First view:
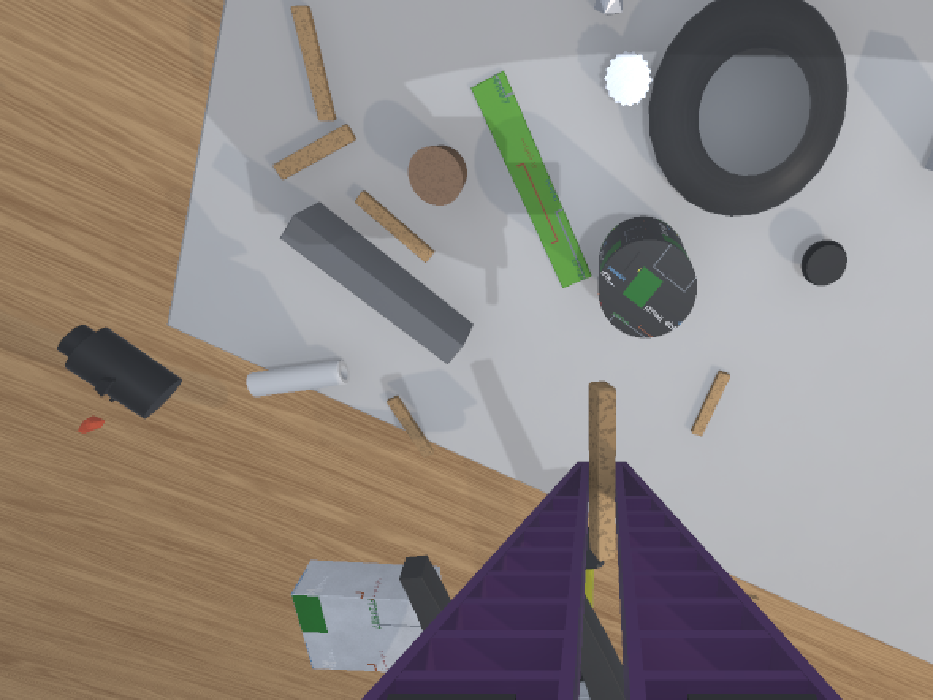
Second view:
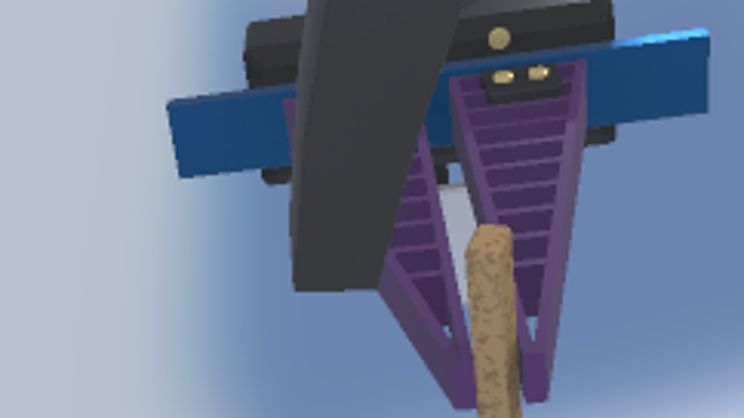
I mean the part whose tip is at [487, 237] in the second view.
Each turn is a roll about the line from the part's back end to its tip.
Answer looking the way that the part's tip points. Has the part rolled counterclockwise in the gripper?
Yes

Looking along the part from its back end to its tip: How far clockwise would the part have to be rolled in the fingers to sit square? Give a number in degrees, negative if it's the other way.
19.7

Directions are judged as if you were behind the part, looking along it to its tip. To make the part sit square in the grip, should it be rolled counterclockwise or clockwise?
Clockwise
